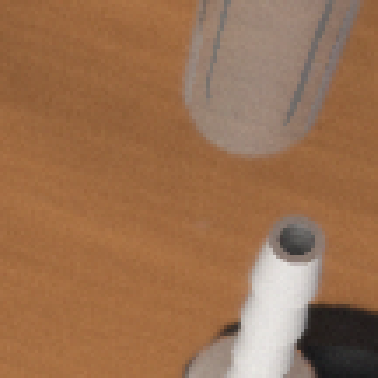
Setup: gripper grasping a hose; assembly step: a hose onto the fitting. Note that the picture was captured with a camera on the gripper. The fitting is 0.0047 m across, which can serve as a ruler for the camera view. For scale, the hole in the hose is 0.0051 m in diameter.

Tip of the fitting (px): x=297, y=239
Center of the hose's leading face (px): x=253, y=89
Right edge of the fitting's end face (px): x=324, y=246
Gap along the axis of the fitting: 13.3 mm
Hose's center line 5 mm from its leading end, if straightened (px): x=269, y=11
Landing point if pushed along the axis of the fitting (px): x=218, y=253

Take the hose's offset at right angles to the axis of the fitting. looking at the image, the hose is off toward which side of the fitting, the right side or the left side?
the left side

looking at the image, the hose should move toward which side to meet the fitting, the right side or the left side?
the right side

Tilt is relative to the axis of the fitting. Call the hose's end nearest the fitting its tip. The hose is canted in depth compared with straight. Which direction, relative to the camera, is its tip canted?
Away from the camera

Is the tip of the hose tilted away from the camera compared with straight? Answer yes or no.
yes

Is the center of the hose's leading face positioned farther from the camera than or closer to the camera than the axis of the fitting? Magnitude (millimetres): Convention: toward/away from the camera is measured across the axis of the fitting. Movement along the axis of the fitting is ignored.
Closer, 2.3 mm

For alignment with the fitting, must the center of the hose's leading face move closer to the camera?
No
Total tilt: 12 degrees
